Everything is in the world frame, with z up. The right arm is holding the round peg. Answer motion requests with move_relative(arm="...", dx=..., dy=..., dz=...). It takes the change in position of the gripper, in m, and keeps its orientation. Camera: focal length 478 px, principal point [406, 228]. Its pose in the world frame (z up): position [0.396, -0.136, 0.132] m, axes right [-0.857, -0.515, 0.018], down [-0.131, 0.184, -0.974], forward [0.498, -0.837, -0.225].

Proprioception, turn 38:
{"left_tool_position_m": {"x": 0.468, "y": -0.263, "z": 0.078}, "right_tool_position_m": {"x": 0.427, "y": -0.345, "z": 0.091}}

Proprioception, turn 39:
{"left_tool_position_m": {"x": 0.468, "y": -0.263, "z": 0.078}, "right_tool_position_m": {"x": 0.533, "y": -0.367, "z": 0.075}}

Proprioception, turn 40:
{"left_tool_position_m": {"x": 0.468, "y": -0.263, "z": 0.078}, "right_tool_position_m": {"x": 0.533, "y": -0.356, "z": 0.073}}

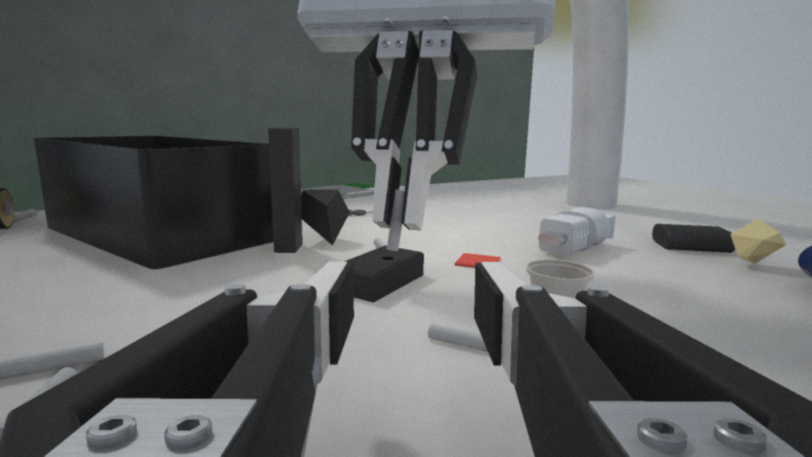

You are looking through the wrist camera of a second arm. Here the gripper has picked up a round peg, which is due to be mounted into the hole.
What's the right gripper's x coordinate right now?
0.533

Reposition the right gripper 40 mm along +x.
move_relative(arm="right", dx=0.040, dy=0.000, dz=0.000)
